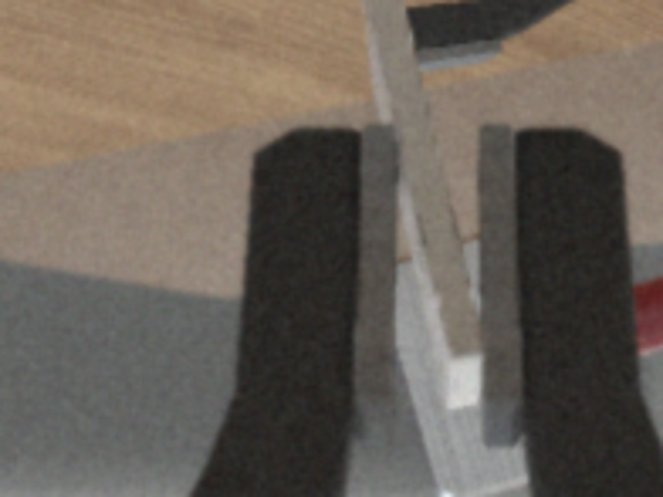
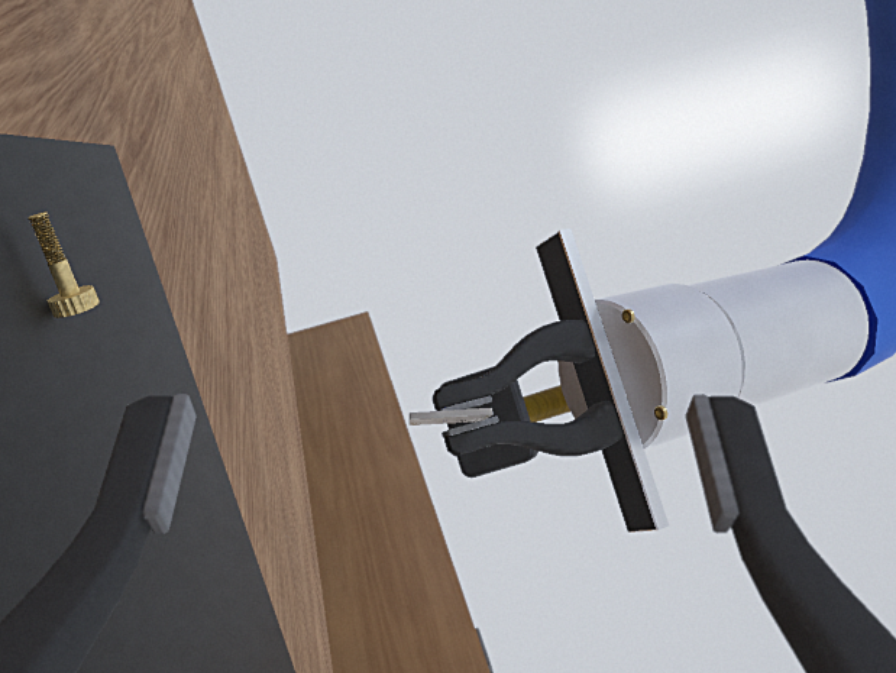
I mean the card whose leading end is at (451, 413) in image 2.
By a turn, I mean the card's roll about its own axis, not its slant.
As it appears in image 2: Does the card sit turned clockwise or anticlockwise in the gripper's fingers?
clockwise
